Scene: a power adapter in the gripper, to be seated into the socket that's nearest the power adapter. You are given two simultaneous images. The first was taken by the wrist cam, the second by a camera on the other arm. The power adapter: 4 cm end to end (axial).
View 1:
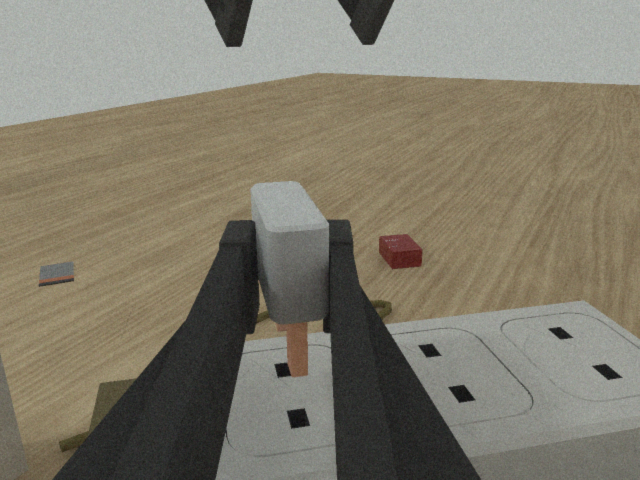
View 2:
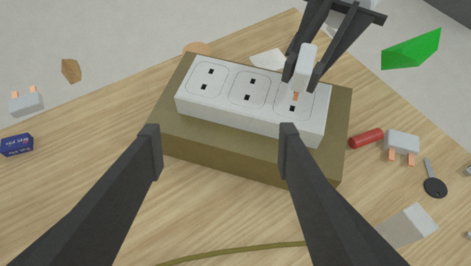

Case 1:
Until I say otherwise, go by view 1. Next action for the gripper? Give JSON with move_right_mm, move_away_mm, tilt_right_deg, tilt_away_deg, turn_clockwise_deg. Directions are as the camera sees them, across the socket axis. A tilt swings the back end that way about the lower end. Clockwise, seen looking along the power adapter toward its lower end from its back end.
{"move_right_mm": -0.1, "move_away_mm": 0.4, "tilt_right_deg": 0, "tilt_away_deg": 0, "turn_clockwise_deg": 0}
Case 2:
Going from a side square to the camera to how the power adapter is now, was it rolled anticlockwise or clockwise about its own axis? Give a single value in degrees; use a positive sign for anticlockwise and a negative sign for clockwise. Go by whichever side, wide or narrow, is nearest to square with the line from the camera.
9
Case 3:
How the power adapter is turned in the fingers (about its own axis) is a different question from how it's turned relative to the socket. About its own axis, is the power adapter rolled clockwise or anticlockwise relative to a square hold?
Anticlockwise
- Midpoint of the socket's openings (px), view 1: (290, 392)
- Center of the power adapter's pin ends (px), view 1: (289, 346)
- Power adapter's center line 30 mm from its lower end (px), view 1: (286, 240)
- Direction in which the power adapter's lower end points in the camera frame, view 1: [0.01, 0.93, 0.36]
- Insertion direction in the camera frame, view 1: [0.01, 0.93, 0.36]
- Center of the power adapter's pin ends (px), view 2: (297, 89)
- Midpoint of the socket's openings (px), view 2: (294, 99)
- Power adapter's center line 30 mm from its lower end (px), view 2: (304, 66)
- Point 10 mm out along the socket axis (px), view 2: (296, 93)
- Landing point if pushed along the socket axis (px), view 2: (294, 99)
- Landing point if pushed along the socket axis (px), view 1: (291, 393)
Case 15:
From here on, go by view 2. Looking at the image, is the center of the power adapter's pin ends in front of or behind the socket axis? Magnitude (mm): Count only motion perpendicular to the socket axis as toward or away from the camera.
Behind, 0.4 mm
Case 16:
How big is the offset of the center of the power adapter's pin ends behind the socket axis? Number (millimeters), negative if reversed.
0.4
